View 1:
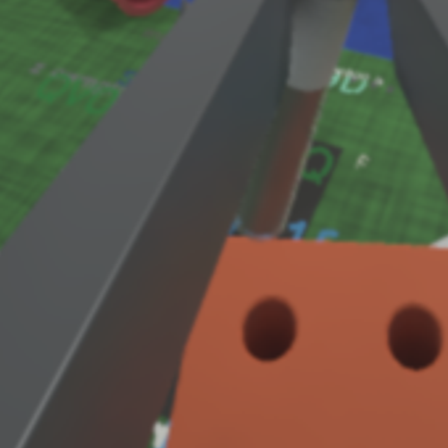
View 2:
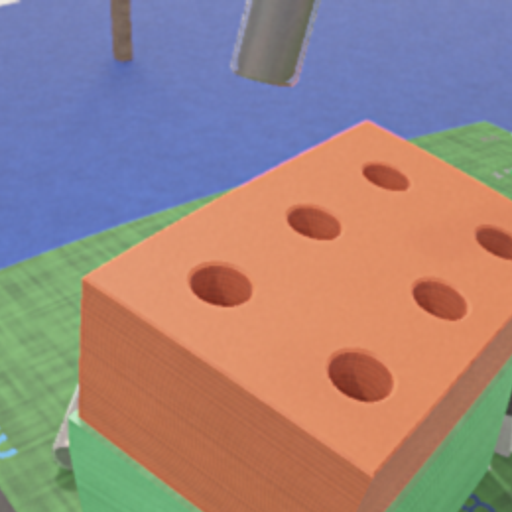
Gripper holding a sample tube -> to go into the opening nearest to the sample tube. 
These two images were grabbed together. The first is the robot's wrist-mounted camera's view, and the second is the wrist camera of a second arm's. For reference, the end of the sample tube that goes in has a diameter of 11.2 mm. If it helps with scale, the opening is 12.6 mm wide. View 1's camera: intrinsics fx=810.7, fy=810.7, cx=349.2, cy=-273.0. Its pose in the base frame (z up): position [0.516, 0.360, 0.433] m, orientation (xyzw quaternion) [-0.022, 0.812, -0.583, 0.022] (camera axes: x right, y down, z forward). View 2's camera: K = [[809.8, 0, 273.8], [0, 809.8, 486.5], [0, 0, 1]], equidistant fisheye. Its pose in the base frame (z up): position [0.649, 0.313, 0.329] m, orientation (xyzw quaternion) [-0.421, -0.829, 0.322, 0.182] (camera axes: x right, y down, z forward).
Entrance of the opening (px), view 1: (269, 328)
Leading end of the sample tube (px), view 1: (258, 217)
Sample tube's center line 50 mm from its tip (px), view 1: (312, 37)
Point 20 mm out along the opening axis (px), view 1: (262, 283)
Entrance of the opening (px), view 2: (222, 283)
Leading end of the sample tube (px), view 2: (262, 78)
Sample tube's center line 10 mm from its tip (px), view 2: (278, 21)
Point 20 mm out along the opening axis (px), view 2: (239, 199)
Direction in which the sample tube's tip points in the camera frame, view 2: [-0.25, 0.77, 0.59]
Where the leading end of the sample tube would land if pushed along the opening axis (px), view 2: (220, 278)
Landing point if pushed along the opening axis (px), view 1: (273, 323)
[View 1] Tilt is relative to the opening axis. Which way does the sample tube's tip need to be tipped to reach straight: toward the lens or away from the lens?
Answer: Away from the lens, by 2°.
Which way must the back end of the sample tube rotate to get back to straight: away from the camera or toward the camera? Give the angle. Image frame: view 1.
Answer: Toward the camera, 2°
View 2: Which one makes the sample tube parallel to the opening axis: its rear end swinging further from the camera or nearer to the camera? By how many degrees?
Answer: Nearer, 16°
